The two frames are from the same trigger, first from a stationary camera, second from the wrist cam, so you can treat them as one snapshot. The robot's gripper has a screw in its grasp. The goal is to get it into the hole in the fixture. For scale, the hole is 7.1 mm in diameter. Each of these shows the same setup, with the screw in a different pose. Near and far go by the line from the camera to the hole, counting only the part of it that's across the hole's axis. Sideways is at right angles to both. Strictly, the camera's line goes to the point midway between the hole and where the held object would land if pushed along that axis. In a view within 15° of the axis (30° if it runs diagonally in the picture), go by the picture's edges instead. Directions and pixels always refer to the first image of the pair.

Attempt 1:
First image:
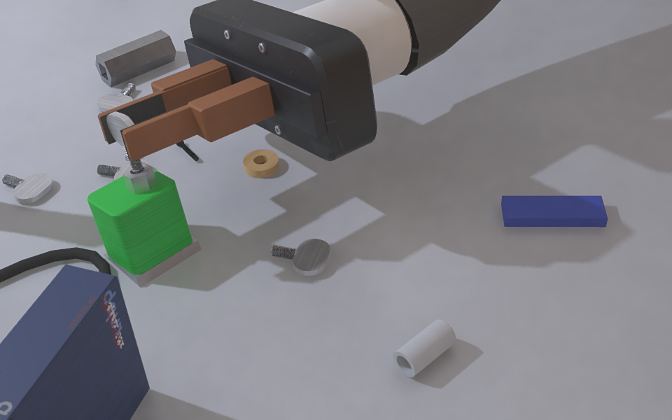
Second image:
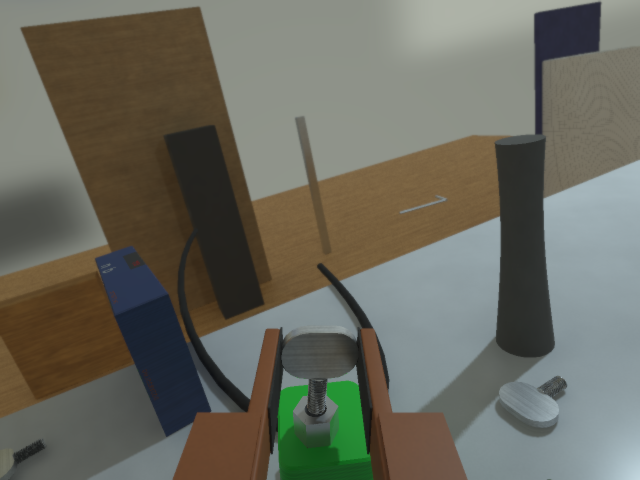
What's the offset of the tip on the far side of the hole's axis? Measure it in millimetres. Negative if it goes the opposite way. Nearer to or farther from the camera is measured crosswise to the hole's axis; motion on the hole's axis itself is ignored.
0

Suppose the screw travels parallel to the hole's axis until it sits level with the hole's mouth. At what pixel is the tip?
[137, 169]

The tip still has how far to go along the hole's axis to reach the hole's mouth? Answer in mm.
1 mm

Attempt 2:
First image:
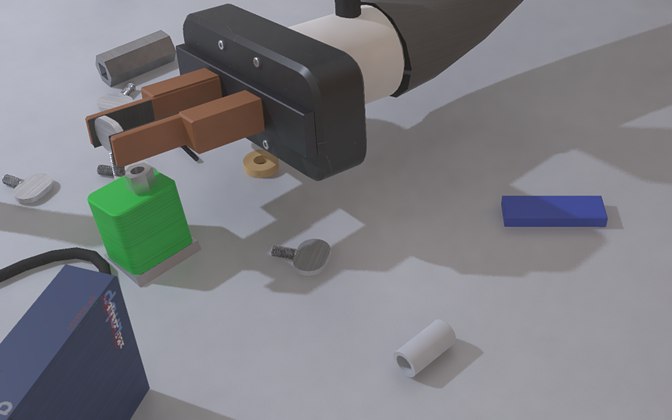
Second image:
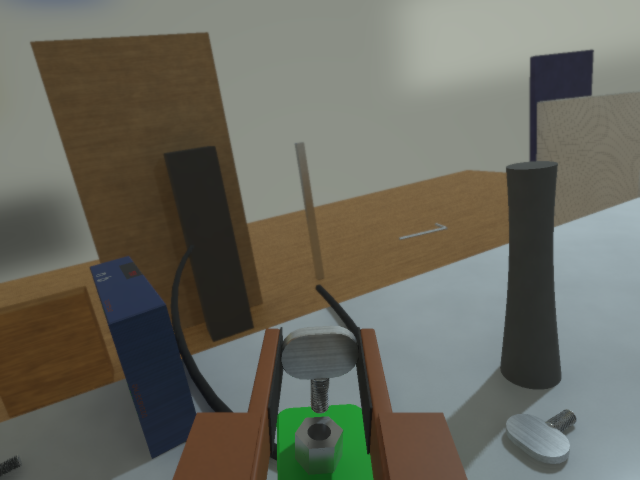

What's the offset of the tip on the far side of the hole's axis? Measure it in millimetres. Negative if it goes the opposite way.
-2

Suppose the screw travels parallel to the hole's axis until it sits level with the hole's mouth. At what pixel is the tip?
[120, 177]

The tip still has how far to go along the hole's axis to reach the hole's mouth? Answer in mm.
2 mm

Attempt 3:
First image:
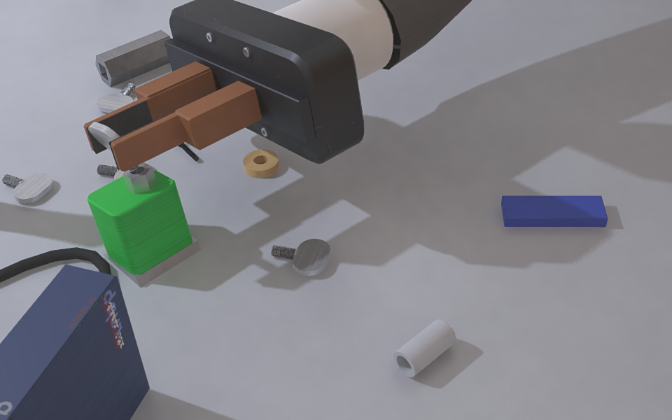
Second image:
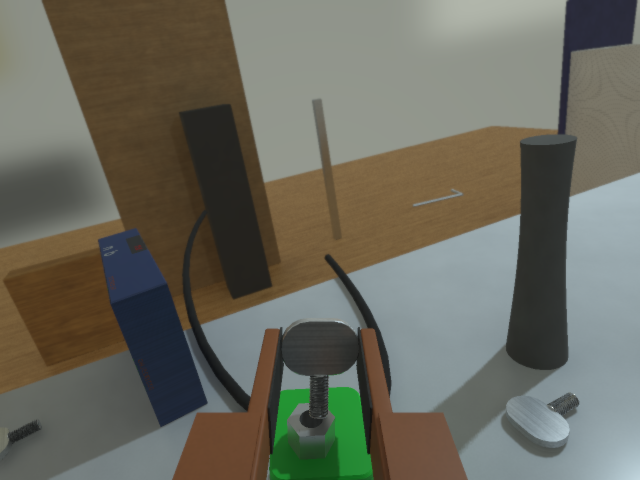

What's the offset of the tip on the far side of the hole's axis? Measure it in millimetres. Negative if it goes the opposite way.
2

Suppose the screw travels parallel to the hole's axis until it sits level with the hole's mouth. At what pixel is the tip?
[134, 169]

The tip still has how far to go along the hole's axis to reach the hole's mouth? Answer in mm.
1 mm

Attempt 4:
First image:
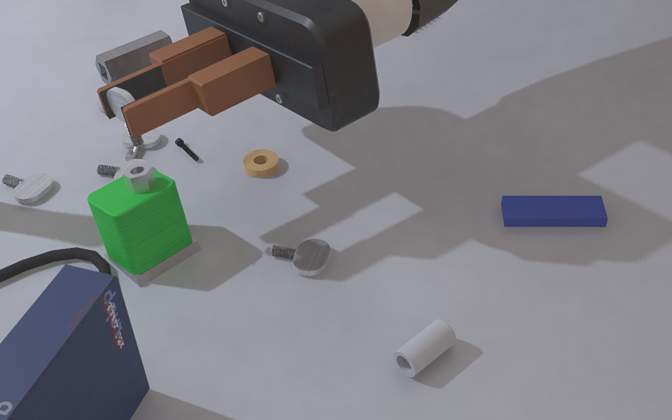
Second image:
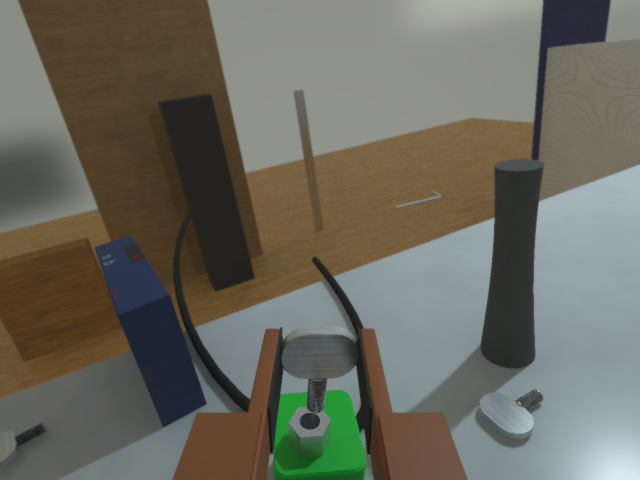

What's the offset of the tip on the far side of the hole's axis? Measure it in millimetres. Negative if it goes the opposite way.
3

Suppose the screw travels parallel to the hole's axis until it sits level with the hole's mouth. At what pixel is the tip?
[144, 164]

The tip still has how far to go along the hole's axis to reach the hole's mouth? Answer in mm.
12 mm

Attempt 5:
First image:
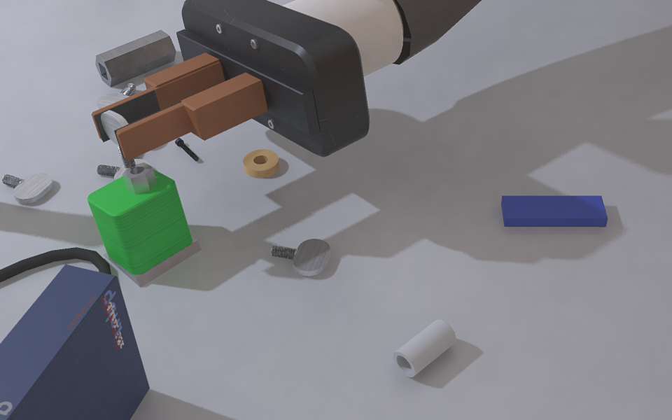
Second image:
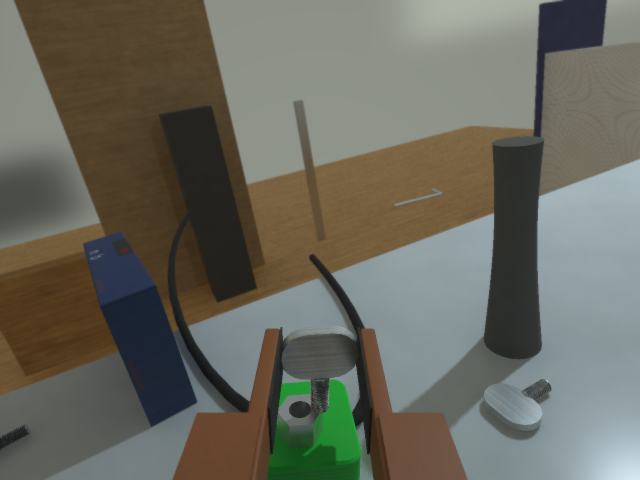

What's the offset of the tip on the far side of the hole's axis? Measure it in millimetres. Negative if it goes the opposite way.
6

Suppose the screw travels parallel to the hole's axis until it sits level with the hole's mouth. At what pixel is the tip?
[130, 166]

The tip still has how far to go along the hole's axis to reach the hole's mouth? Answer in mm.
0 mm
